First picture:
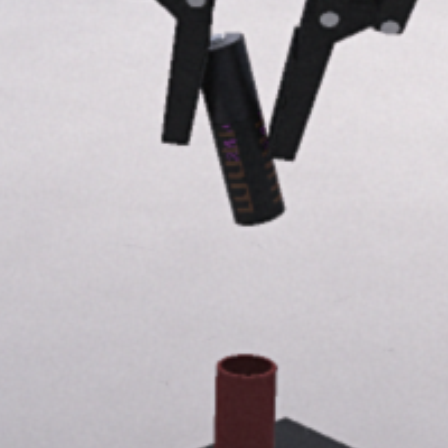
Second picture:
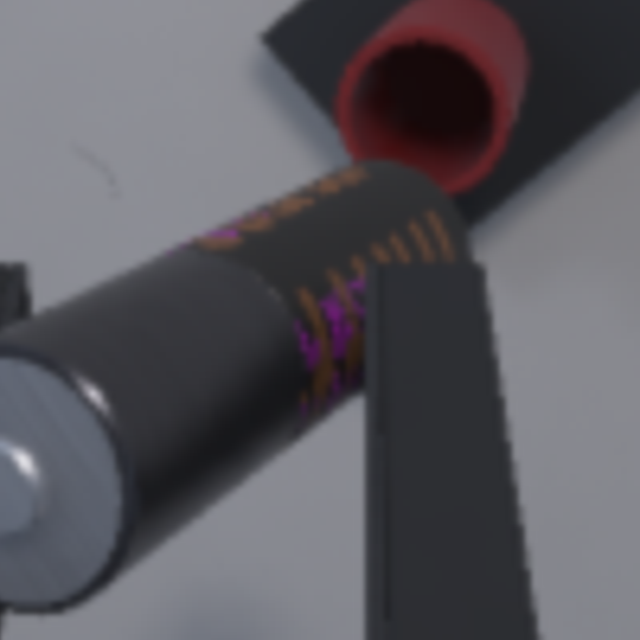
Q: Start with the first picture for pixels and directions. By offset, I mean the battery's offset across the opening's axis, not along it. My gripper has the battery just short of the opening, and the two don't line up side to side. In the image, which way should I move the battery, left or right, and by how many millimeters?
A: Left, 2.2 mm
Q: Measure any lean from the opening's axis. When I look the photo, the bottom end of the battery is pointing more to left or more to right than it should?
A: right
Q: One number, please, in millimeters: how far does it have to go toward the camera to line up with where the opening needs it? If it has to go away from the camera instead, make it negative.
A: -2.4 mm
